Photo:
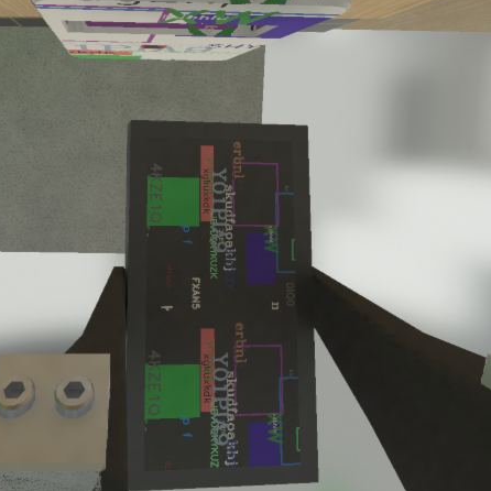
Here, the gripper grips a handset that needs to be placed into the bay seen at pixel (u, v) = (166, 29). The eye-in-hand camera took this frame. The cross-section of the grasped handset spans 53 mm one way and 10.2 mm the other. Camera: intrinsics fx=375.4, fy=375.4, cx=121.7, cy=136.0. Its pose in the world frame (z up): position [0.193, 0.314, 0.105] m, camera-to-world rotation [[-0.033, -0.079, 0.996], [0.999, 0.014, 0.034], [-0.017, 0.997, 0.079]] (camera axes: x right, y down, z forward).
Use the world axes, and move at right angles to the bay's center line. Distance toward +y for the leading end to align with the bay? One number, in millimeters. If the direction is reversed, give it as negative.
-16.2

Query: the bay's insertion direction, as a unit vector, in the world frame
[0.00, 0.00, -1.00]

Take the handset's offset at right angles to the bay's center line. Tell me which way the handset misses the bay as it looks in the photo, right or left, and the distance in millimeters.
Right, 15.3 millimeters

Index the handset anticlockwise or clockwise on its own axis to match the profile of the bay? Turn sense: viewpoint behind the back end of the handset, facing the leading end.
anticlockwise

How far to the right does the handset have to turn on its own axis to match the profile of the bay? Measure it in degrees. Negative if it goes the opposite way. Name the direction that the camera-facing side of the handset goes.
-3

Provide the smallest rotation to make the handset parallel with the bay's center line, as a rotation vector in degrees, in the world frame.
[0, 10, 0]

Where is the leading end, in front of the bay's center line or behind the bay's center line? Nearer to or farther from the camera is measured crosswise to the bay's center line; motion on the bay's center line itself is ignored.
behind

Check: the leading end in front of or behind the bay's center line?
behind

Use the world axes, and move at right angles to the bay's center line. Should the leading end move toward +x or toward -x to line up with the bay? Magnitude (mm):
-x, 2.5 mm

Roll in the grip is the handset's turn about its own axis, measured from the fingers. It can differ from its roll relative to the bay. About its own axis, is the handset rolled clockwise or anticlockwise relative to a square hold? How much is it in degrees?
clockwise, 5°

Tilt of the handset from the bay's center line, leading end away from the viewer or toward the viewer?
away

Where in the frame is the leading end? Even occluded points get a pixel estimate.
(215, 124)

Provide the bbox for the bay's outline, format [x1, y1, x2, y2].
[60, 20, 278, 36]

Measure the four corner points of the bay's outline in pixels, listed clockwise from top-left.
(60, 20), (278, 25), (255, 36), (67, 32)

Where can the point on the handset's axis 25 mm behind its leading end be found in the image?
(215, 207)

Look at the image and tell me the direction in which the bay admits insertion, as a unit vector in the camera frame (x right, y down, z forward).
[0.02, -1.00, -0.08]

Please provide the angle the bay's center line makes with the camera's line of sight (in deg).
79°

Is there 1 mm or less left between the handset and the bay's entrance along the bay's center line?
no

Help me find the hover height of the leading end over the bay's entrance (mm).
27.6 mm

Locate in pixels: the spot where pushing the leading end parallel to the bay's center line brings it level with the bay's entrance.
(218, 32)

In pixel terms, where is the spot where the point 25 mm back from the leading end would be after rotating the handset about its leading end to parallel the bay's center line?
(212, 204)
